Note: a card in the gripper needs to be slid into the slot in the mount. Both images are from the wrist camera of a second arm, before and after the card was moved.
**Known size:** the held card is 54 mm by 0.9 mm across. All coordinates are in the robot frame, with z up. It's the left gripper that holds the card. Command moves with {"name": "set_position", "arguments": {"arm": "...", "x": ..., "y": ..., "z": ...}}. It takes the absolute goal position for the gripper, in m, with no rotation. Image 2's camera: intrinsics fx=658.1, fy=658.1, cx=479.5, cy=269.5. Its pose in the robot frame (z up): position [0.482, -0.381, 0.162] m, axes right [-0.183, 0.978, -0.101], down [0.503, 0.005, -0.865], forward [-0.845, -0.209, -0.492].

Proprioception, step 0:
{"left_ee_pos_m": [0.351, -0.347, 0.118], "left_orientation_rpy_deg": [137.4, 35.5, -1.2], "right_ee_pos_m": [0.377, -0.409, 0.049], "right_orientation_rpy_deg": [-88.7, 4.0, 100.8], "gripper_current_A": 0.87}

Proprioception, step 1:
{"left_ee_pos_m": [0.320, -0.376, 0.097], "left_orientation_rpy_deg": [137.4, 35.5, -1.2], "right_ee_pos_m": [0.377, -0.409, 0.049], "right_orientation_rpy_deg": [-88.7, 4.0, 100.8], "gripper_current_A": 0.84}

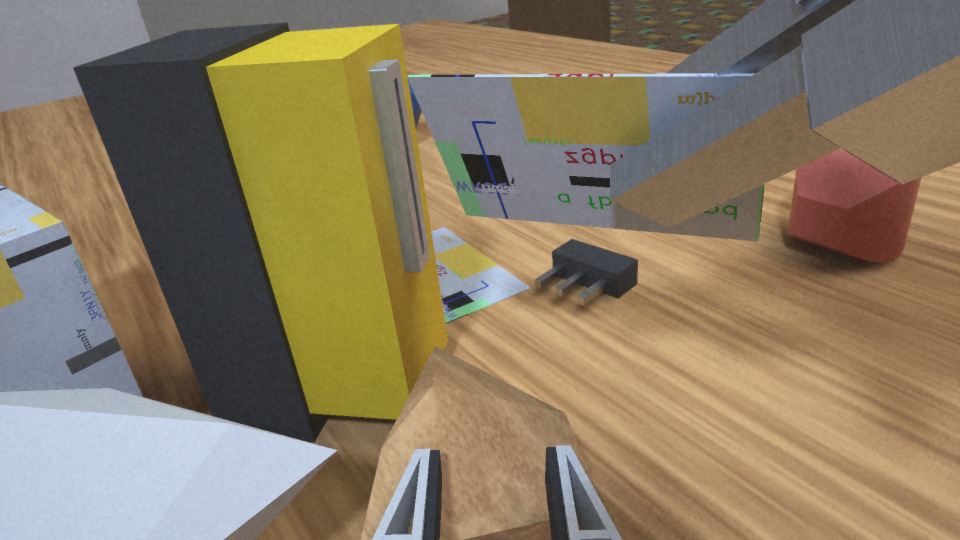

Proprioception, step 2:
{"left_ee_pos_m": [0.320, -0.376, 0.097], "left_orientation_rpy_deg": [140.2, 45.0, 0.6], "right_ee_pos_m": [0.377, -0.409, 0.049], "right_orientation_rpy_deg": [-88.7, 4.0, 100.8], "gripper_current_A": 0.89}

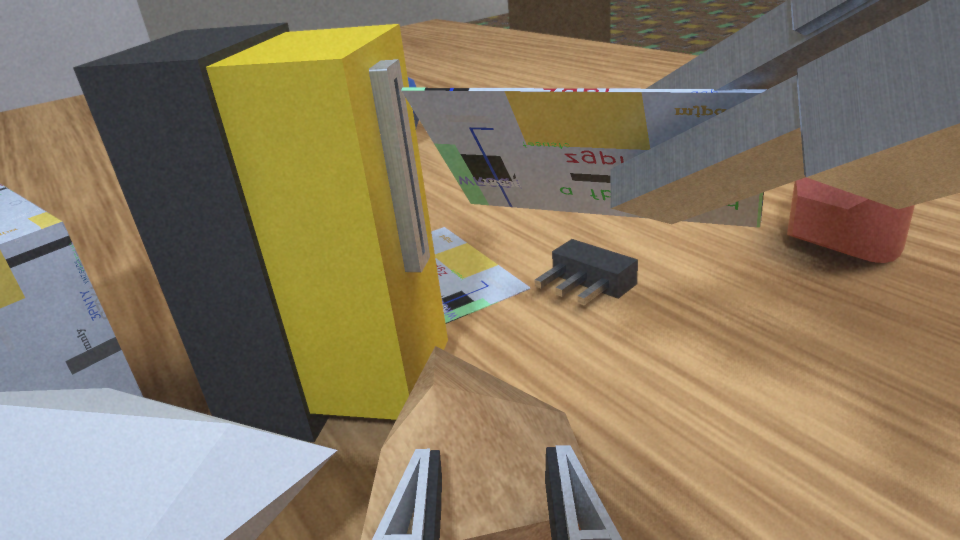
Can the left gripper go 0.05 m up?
{"name": "set_position", "arguments": {"arm": "left", "x": 0.320, "y": -0.376, "z": 0.147}}
